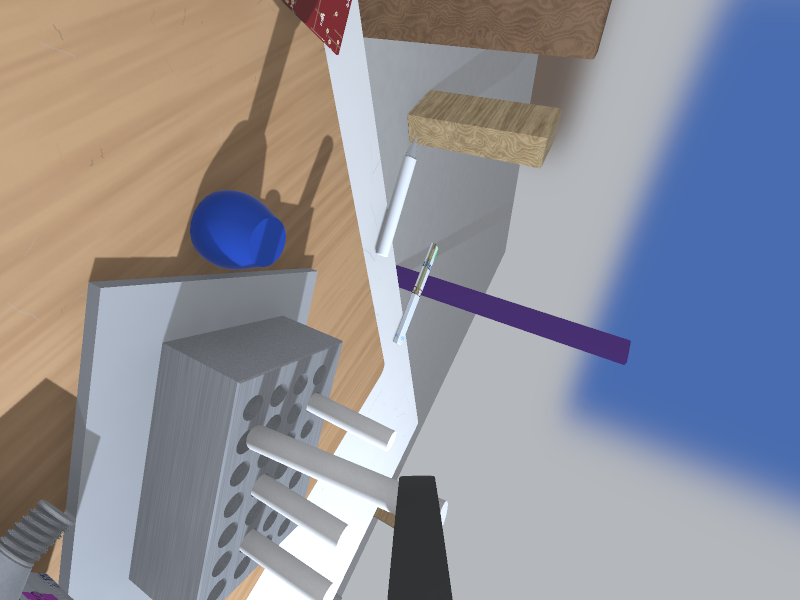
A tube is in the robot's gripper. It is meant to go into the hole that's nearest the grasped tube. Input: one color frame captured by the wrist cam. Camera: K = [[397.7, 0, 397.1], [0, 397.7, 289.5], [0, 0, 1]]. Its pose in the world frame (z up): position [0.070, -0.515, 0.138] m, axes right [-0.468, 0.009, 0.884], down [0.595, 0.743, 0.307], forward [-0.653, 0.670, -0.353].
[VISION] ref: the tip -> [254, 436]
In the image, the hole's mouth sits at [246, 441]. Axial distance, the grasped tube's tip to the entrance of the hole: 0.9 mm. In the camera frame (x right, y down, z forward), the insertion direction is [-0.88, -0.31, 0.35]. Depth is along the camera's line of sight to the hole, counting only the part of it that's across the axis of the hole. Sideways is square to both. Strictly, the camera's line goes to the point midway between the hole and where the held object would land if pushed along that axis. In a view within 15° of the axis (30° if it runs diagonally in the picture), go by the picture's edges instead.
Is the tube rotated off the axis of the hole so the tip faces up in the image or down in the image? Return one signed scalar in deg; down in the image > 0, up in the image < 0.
5

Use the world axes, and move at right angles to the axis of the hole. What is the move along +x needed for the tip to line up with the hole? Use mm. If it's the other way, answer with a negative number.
3.3

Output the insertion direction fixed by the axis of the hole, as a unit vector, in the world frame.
[0.00, 0.00, -1.00]

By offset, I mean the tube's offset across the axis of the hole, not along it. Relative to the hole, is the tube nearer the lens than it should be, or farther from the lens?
Farther

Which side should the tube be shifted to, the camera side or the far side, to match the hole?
The camera side, 1.6 mm.

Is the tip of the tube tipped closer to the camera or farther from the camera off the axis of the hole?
Farther

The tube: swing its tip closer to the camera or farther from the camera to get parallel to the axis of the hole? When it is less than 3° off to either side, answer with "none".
Closer

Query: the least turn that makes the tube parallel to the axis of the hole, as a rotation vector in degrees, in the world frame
[-9, 2, 0]

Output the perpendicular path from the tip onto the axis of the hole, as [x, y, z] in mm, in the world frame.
[3.3, -0.8, 0.0]
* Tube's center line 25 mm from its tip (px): [303, 457]
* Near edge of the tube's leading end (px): [248, 433]
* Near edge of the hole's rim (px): [240, 437]
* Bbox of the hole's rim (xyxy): [236, 428, 256, 454]
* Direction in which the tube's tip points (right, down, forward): [-0.89, -0.16, 0.43]
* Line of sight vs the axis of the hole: 60°
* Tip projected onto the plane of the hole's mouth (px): [253, 435]
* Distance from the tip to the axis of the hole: 3.4 mm
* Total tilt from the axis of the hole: 10°
